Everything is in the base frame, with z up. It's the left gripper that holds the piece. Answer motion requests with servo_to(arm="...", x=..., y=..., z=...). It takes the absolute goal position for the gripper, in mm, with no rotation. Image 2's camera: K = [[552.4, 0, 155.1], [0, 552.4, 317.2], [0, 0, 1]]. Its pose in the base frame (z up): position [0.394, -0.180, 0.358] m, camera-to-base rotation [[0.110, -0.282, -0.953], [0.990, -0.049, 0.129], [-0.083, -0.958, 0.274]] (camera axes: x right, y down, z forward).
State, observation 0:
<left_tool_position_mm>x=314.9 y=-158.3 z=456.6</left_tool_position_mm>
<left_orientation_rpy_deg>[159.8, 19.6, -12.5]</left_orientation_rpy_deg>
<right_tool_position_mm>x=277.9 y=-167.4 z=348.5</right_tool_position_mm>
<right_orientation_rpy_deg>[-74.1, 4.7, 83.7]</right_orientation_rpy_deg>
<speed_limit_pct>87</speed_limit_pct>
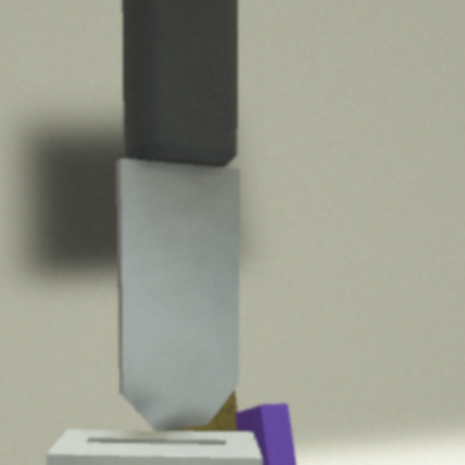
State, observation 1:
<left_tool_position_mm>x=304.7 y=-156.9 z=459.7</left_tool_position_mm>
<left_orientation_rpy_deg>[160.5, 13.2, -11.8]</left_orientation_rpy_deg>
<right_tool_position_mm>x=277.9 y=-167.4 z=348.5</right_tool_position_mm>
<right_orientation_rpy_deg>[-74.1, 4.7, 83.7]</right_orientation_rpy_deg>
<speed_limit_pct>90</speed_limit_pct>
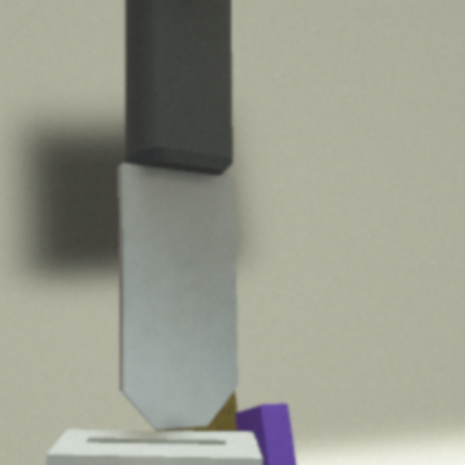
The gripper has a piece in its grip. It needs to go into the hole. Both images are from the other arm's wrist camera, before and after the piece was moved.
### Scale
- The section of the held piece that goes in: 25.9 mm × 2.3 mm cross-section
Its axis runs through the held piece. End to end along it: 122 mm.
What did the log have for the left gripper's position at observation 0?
x=314.9 y=-158.3 z=456.6
